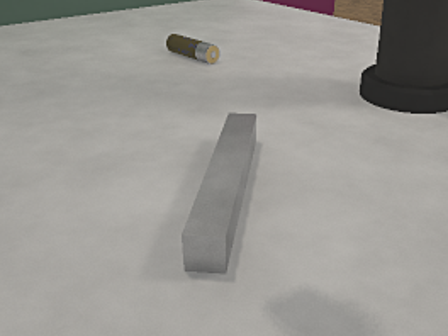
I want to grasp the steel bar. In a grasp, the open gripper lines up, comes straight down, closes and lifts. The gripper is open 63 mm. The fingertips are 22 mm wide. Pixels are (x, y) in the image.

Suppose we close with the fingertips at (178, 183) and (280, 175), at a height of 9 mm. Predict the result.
It's held firmly, and lifts cleanly.
